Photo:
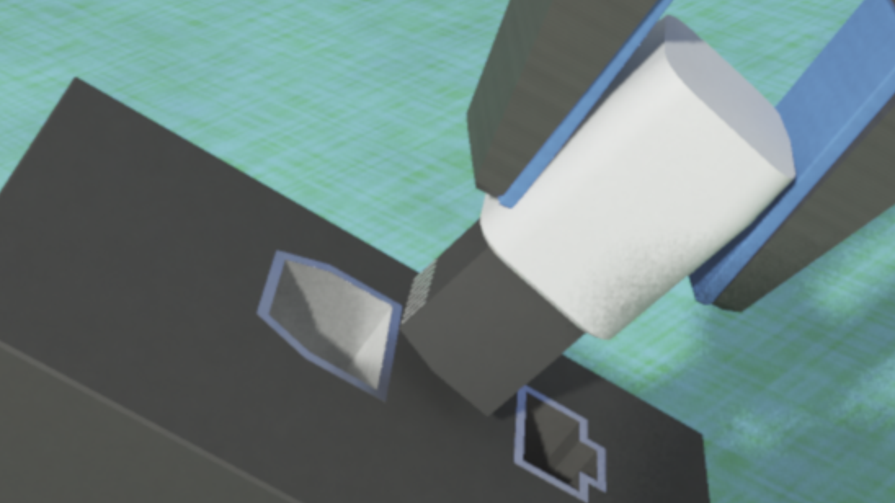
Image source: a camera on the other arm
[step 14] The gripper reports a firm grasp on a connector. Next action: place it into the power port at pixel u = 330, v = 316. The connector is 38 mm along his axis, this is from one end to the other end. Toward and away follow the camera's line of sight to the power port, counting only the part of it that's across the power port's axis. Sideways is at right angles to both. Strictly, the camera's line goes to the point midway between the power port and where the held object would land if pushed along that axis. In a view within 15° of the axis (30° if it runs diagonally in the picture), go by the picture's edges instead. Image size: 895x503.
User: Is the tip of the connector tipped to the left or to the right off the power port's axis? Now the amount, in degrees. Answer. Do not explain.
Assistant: 10 degrees left
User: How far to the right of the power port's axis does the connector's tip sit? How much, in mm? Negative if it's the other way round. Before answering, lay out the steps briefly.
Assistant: Tip at [449, 341], power port at [330, 316]
Gap along the axis ≈ 3.7 mm
Pushed straight in, it lands at [430, 366]
Its miss has a component of 109.2 px to the right
Scale that way ≈ 9.88 px/mm
Offset = 109.2 / 9.88 = 11.1 mm
So: 11.1
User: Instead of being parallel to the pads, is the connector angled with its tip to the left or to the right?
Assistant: Left
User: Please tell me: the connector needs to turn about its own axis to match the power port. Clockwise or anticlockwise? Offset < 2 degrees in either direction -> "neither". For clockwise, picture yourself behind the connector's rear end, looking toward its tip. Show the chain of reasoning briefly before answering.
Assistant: Across its tip, its midline runs from [405, 304] to [492, 378]
Matched to the power port, that would run from [404, 306] to [493, 376]
So it's rolled about 4° clockwise
So: Anticlockwise
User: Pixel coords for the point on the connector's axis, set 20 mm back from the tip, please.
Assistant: [588, 218]
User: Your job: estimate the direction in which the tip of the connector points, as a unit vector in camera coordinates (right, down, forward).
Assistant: [-0.65, 0.63, 0.43]
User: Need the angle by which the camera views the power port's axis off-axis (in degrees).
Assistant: 58
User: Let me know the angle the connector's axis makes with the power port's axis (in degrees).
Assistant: 10
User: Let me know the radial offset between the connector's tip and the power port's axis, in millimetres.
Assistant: 11.7
